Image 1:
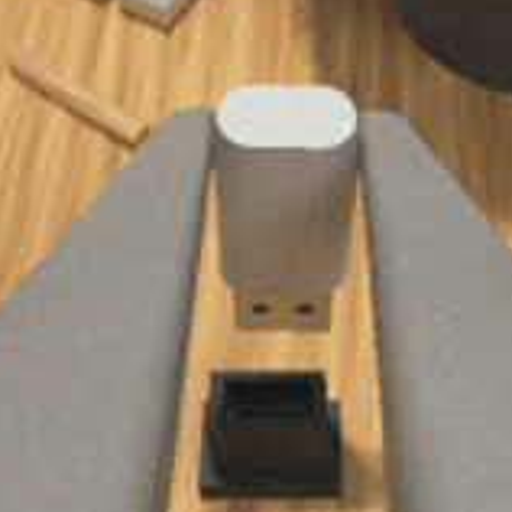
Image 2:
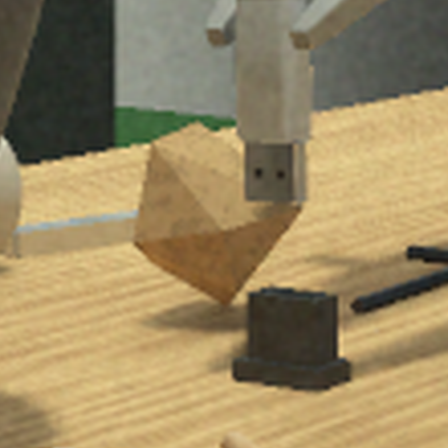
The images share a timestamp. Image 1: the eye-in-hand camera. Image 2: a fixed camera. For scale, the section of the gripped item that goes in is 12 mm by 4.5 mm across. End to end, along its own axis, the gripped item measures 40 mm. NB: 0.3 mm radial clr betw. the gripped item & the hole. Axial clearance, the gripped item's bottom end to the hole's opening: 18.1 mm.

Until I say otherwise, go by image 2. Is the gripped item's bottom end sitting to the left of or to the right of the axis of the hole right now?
Left

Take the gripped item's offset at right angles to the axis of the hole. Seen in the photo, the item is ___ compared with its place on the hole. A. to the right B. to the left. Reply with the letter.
B
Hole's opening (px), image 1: (267, 399)
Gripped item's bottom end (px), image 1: (283, 316)
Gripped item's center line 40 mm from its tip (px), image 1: (286, 117)
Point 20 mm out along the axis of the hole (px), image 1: (260, 323)
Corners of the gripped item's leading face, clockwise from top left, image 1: (236, 299), (330, 300), (331, 333), (234, 331)
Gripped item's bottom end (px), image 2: (276, 201)
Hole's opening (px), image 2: (293, 293)
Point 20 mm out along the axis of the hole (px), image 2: (293, 192)
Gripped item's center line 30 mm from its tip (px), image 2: (271, 47)
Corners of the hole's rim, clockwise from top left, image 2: (259, 292), (273, 287), (327, 294), (312, 299)
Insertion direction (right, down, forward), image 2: [-0.01, 1.00, 0.10]
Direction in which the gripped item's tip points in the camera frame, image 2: [0.02, 1.00, 0.08]
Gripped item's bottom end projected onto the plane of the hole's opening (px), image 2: (275, 293)
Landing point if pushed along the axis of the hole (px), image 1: (287, 384)

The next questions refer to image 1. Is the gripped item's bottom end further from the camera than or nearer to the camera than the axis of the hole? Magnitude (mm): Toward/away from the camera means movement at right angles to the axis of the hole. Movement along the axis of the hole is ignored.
Further, 1.8 mm

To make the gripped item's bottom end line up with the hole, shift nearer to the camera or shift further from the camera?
Nearer
